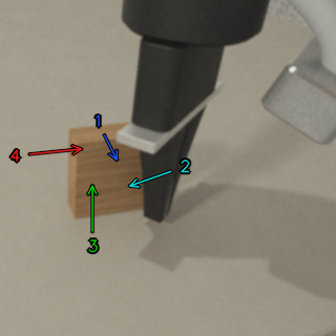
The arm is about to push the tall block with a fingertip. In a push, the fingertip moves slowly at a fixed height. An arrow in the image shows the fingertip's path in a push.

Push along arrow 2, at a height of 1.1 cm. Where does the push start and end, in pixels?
From (171, 171) to (130, 185)

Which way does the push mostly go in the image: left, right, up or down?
left

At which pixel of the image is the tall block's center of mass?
(111, 170)

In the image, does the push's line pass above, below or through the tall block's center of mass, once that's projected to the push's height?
Through it

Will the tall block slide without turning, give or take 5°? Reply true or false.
true
